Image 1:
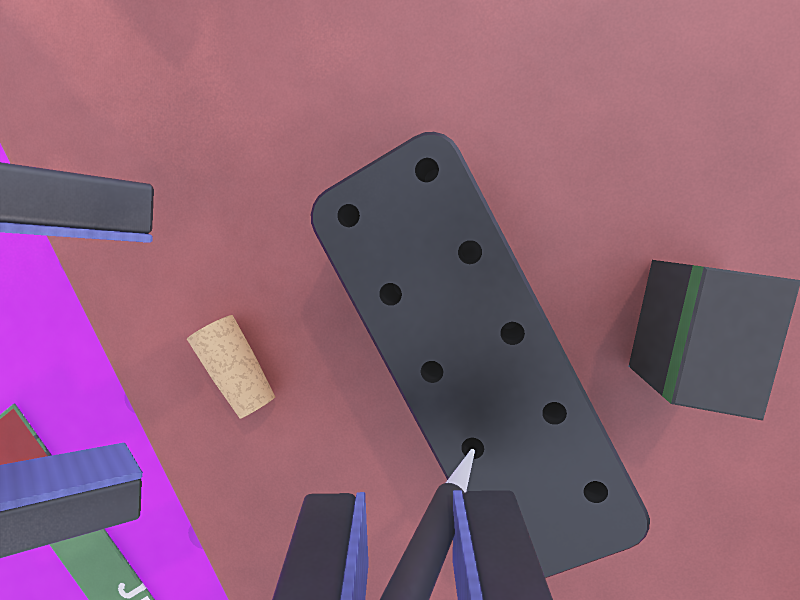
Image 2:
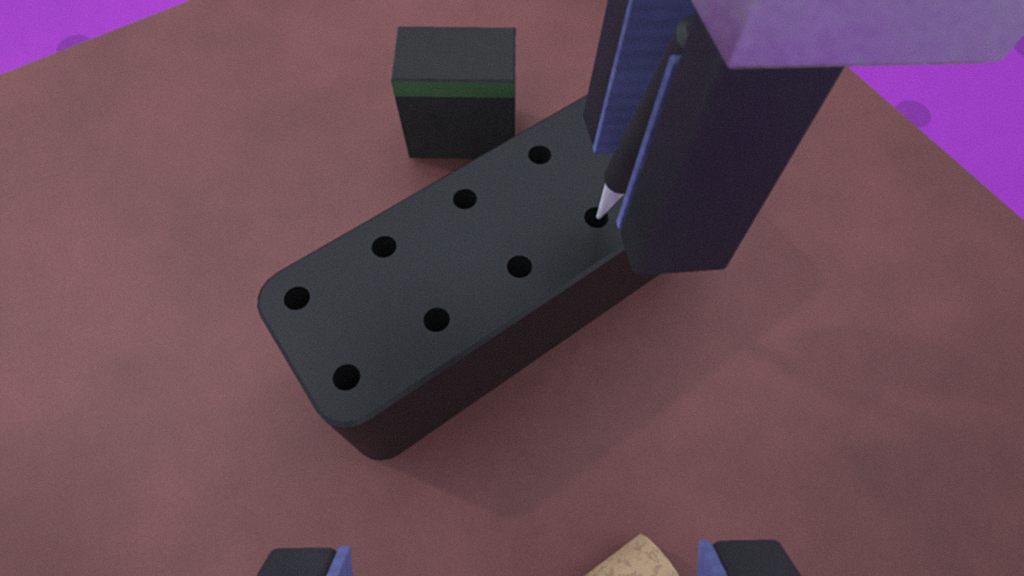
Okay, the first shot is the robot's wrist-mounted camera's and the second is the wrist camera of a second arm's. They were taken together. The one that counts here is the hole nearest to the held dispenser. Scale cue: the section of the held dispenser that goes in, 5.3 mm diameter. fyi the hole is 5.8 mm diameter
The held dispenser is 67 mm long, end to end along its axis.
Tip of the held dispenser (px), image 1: x=472, y=450
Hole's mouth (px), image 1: x=472, y=448
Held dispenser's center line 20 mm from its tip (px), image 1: x=452, y=494
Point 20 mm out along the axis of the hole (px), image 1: x=471, y=489
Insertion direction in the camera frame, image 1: [0.17, -0.13, 0.98]
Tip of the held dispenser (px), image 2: x=598, y=216
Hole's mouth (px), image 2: x=596, y=217
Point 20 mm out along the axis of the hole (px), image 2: x=608, y=166
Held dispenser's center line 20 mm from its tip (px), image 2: x=618, y=181
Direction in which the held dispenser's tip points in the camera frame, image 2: [-0.07, 0.25, 0.96]
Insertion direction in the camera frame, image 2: [0.00, 0.43, 0.90]
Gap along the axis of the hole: 0.3 mm
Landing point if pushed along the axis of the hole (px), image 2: x=598, y=217
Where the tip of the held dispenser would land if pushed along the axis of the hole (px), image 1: x=472, y=450
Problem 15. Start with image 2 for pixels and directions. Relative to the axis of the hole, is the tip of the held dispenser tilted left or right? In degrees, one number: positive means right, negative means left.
-6.7
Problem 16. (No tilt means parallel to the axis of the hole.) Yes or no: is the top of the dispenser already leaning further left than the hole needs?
no
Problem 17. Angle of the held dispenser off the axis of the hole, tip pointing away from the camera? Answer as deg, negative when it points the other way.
+9.2
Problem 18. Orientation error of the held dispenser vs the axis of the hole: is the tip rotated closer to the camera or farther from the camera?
Farther
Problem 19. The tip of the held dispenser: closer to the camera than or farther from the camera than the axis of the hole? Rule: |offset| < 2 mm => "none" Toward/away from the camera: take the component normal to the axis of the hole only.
none
